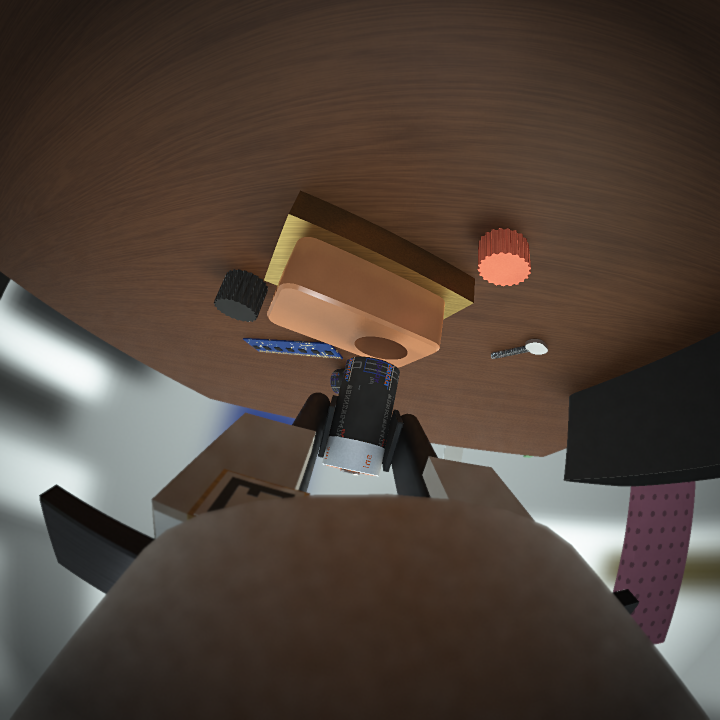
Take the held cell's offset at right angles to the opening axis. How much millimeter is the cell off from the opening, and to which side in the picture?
2 mm to the left
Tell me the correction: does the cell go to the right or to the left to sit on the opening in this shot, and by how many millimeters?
To the right, 2 millimeters
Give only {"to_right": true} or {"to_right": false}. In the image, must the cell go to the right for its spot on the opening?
{"to_right": true}
